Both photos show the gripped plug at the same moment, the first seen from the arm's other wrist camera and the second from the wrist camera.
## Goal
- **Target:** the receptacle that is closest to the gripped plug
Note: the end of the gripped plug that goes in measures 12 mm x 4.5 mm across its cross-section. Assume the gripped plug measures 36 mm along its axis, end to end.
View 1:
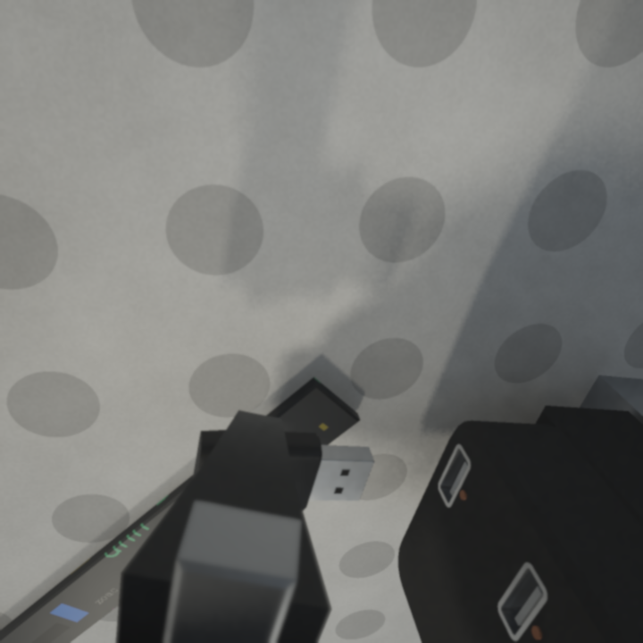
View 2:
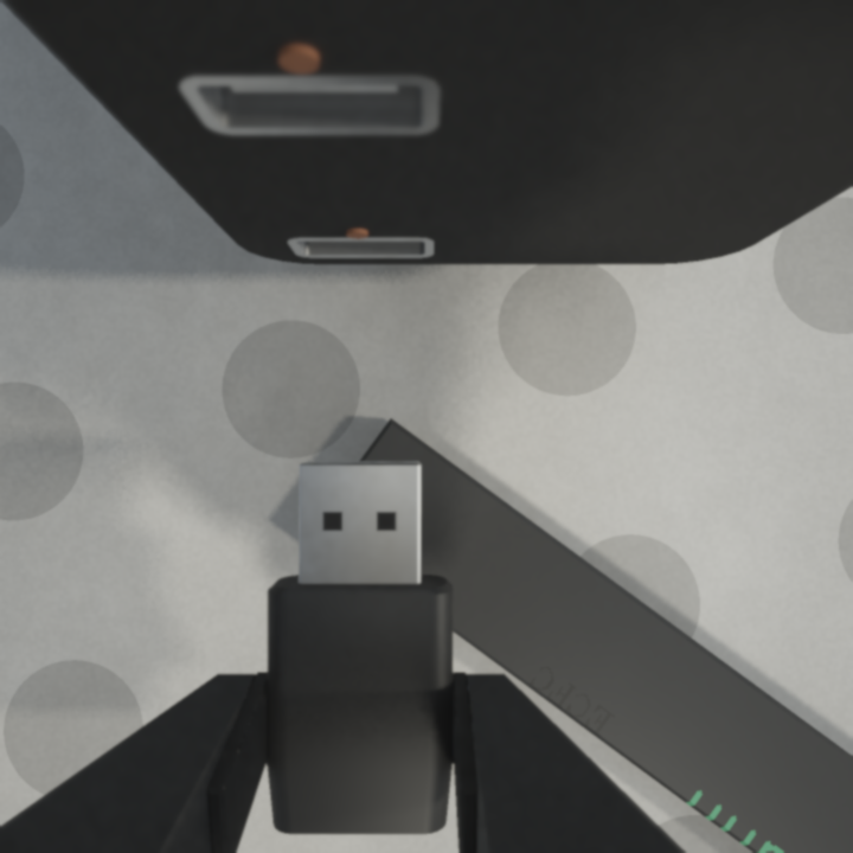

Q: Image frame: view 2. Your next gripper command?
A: It's lined up and straight, so slide it straight in.
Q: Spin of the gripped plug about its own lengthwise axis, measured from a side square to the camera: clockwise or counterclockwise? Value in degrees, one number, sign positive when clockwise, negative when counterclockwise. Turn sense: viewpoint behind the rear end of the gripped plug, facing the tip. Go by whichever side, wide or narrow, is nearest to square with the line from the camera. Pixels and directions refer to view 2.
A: -5
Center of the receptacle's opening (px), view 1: [453, 476]
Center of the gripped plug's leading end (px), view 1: [364, 474]
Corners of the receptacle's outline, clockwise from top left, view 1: [459, 446], [469, 464], [448, 504], [439, 486]
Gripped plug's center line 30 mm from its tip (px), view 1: [224, 470]
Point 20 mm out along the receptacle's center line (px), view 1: [372, 474]
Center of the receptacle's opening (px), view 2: [362, 247]
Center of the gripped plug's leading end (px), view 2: [361, 462]
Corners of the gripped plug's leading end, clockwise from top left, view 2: [298, 463], [306, 461], [420, 461], [420, 463]
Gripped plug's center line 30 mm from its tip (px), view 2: [361, 760]
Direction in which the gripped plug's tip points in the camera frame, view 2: [0.00, -1.00, 0.02]
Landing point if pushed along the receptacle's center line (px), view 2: [362, 247]
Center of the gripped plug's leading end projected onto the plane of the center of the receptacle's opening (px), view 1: [453, 475]
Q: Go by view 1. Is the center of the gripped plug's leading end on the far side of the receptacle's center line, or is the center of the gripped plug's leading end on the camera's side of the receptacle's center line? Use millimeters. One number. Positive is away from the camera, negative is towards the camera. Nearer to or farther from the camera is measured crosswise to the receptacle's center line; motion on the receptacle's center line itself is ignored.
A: 0
